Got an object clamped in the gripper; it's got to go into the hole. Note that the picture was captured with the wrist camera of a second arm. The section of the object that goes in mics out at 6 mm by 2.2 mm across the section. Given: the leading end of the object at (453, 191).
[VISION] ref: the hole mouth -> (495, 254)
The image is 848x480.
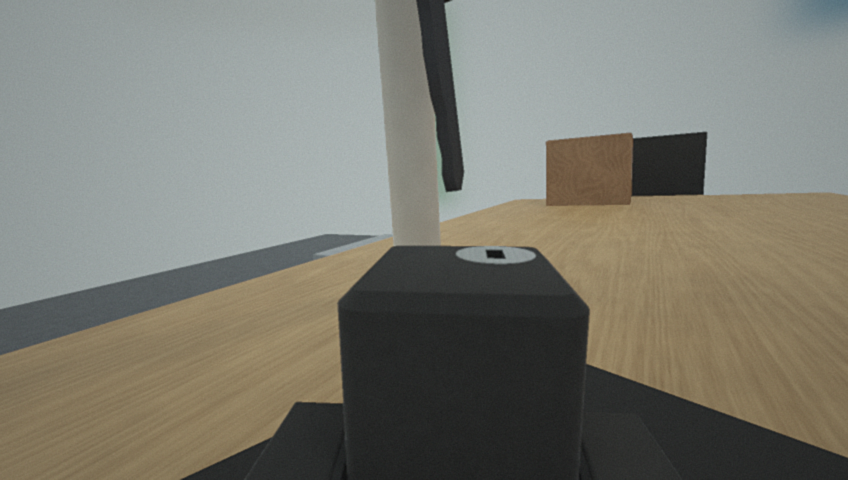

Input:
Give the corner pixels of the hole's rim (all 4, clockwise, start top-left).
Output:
(485, 249), (502, 249), (506, 259), (487, 258)

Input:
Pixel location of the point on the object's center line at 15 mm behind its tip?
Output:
(442, 102)

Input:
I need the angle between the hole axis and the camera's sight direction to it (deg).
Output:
77.4 degrees

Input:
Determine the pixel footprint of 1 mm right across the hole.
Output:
6.6

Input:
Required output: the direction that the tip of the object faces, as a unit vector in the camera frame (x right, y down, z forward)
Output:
[0.14, 0.97, 0.18]

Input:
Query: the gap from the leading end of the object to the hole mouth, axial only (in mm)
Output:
9 mm

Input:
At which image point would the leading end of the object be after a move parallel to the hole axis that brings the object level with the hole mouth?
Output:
(453, 242)

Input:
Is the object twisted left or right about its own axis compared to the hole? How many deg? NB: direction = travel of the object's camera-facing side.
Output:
left, 22.9 degrees

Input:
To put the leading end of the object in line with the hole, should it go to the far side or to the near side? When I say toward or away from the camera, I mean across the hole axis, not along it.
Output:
near side

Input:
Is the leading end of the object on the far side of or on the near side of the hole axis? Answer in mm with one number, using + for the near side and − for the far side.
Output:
-9

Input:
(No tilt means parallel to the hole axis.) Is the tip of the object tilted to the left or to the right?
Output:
The tip is tilted to the right.
